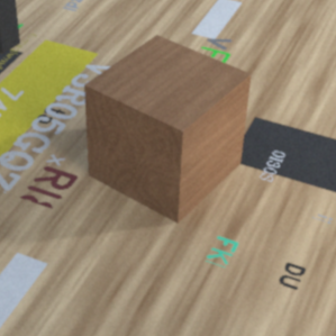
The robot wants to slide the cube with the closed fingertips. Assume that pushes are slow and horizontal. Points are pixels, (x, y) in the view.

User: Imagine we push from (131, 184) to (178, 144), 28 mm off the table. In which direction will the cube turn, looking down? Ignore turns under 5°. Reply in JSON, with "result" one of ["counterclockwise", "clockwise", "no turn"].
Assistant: {"result": "counterclockwise"}
